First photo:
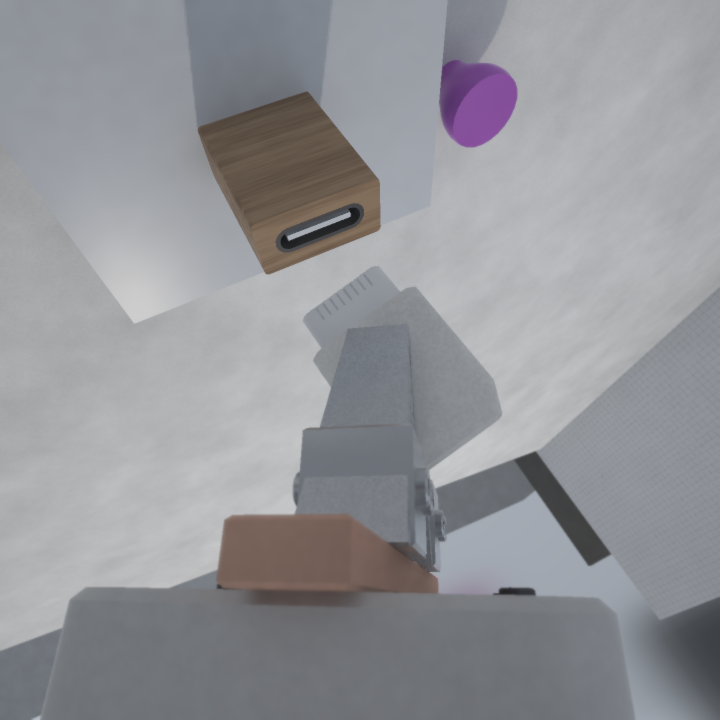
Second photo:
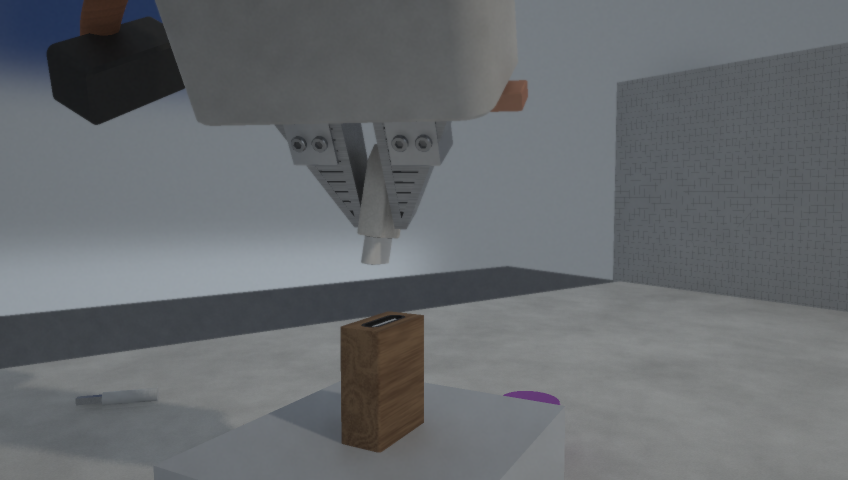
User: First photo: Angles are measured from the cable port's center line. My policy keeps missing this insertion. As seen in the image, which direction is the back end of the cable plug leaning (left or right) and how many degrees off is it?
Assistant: Right, 4 degrees
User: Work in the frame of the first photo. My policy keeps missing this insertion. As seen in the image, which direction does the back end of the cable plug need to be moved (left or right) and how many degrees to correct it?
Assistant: Left, 4 degrees
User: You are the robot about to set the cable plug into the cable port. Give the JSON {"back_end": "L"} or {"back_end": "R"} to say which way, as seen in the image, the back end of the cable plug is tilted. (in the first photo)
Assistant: {"back_end": "R"}
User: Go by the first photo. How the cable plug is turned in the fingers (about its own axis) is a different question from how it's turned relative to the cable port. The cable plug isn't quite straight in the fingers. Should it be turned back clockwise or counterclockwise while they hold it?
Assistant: It should be turned back clockwise, 4 degrees.
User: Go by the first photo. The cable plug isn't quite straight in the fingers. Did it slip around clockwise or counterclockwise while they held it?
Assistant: It slipped around counterclockwise, 4 degrees.
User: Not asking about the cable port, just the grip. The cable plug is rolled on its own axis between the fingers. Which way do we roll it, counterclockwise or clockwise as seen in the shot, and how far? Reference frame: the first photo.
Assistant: Clockwise, 4°
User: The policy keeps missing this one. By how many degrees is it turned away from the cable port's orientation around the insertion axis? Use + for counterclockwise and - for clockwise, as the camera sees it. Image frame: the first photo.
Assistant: 15°
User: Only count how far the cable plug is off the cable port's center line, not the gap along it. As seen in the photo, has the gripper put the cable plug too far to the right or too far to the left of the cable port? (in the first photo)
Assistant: It has put it too far to the left.
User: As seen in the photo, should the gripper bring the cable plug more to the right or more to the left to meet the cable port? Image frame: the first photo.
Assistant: It should bring it more to the right.
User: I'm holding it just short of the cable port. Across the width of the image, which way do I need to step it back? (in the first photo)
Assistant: To the right.
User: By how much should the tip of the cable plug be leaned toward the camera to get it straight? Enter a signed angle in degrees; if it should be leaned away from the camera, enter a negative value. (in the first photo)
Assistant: -8°
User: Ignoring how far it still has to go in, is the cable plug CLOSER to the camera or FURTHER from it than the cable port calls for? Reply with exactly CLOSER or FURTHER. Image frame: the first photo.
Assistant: CLOSER
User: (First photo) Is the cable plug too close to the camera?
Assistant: Yes.
